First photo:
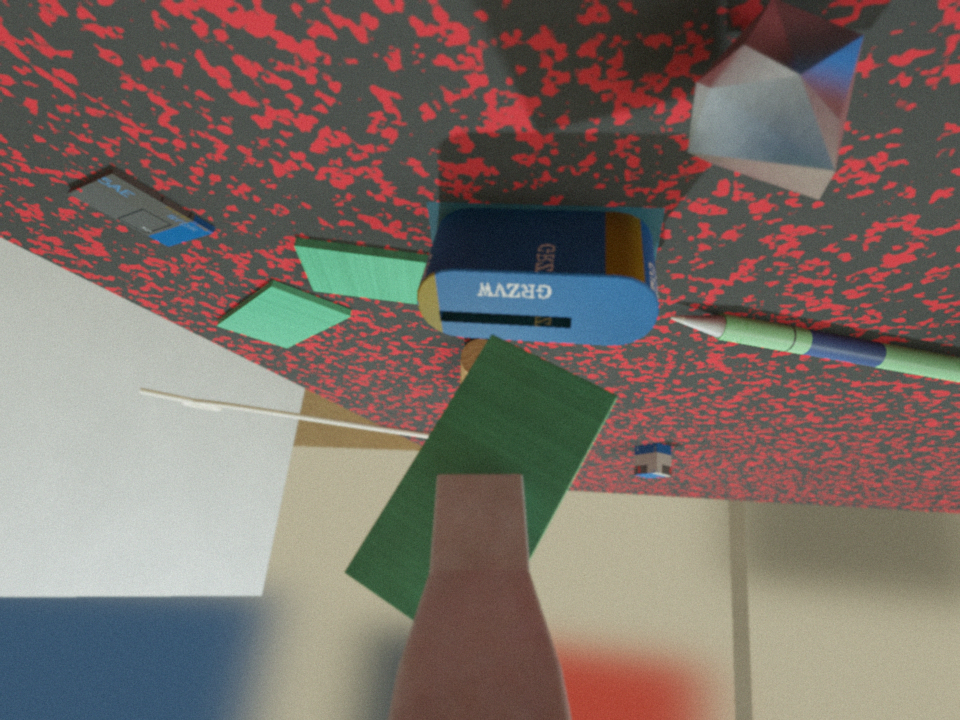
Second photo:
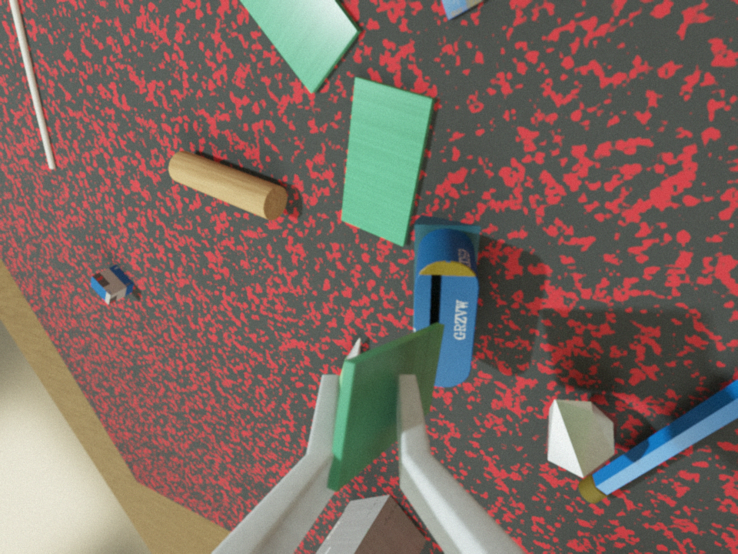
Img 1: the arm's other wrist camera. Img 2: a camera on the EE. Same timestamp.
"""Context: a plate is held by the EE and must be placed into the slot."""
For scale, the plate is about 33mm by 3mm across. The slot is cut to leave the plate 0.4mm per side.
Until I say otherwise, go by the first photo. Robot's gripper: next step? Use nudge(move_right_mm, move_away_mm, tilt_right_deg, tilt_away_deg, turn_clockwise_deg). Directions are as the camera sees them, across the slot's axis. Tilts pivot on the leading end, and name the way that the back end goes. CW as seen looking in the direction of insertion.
nudge(-13.0, 1.3, 23, -25, -3)
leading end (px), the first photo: (552, 365)
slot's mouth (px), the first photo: (504, 319)
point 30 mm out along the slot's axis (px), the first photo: (489, 411)
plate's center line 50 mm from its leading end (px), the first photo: (440, 558)
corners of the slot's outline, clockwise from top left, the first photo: (438, 310), (571, 317), (571, 328), (440, 321)
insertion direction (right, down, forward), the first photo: [0.14, -0.72, 0.68]
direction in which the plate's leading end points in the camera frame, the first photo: [0.51, -0.82, 0.25]
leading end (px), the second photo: (433, 367)
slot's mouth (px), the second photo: (434, 313)
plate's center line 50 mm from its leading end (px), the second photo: (366, 410)
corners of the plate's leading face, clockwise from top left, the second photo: (437, 322), (445, 324), (430, 411), (422, 409)
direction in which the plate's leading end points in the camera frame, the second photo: [0.48, -0.06, 0.88]
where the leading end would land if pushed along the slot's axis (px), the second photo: (434, 341)
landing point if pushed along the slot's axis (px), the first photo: (556, 321)
